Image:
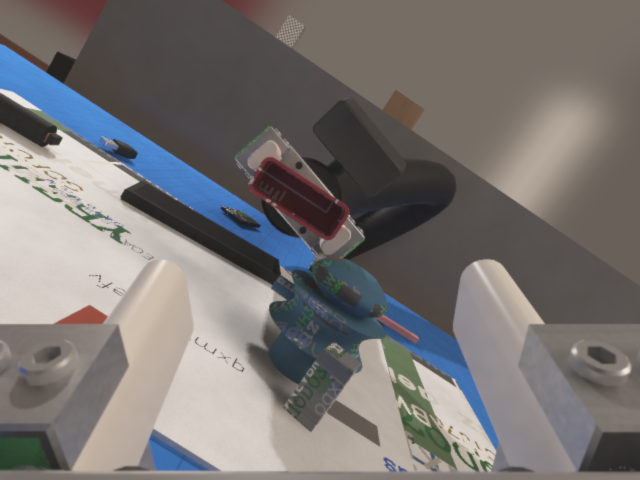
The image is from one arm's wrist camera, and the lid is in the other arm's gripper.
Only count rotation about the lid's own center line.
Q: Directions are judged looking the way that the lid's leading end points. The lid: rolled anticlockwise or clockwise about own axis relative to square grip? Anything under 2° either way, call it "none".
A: Clockwise

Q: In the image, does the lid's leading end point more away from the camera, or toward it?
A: Toward

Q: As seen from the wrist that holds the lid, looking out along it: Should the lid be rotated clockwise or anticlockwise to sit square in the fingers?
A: Anticlockwise
